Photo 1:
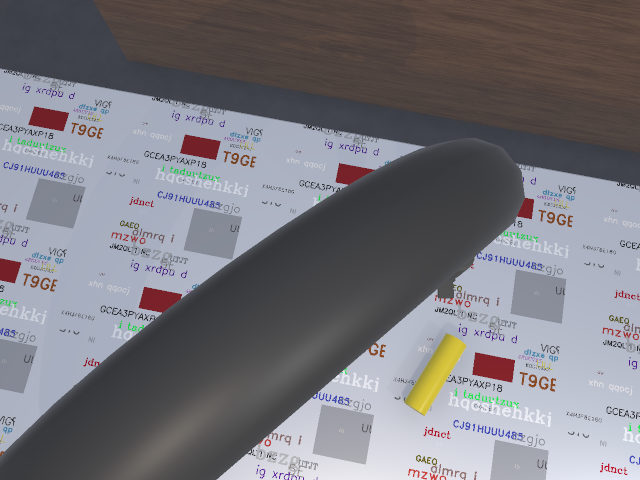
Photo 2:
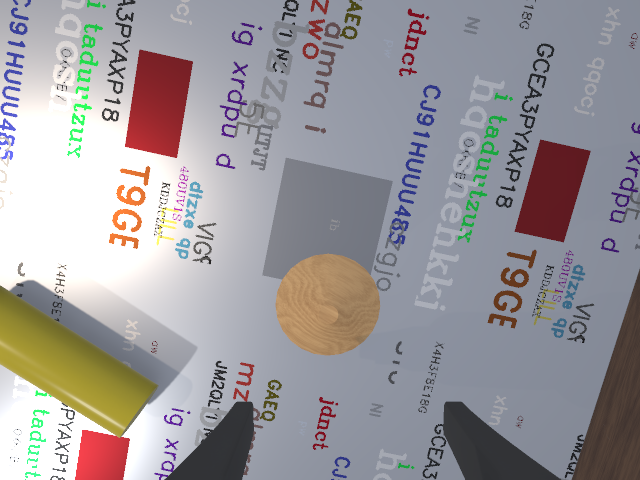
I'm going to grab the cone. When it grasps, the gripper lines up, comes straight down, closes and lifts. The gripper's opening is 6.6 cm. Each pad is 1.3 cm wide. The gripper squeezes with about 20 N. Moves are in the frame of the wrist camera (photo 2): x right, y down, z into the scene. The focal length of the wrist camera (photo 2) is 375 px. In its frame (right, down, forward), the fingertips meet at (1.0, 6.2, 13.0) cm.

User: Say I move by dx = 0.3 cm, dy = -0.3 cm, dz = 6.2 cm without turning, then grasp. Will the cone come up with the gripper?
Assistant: No.
